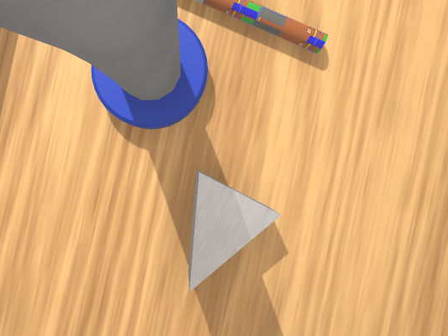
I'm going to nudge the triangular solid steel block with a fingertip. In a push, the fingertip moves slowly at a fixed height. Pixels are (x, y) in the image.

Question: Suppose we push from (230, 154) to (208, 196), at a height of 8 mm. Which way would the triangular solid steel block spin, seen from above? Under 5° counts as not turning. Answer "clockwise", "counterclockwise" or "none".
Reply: counterclockwise
